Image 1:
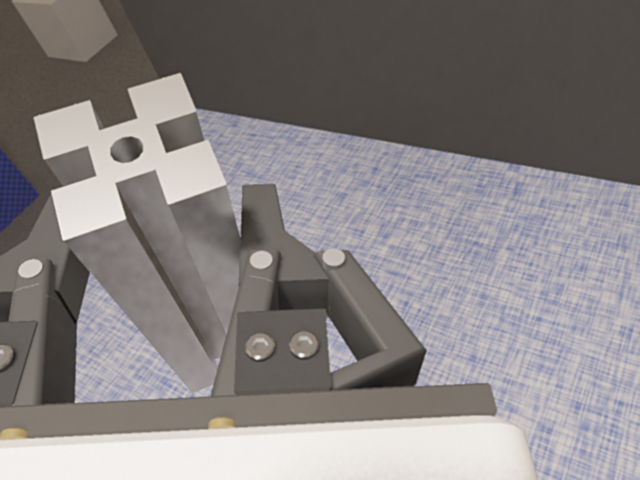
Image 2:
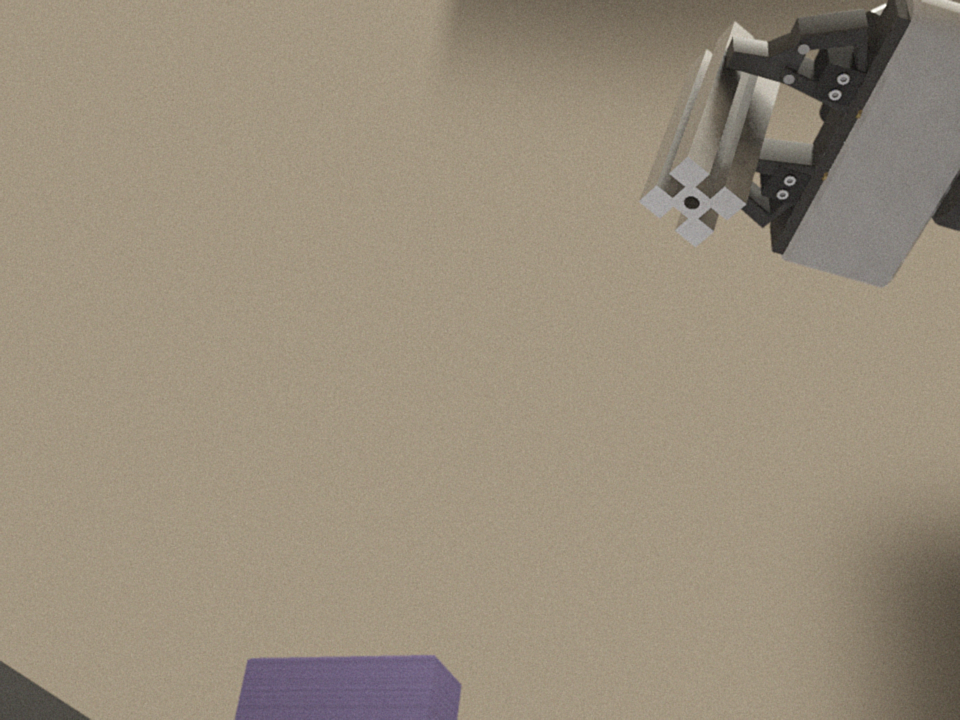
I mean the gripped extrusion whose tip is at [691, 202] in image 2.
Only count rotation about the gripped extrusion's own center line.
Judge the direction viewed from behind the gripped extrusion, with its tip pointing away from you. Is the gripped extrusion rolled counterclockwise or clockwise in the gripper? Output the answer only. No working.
Counterclockwise
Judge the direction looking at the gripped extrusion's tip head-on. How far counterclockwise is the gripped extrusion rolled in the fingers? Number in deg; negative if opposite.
-20
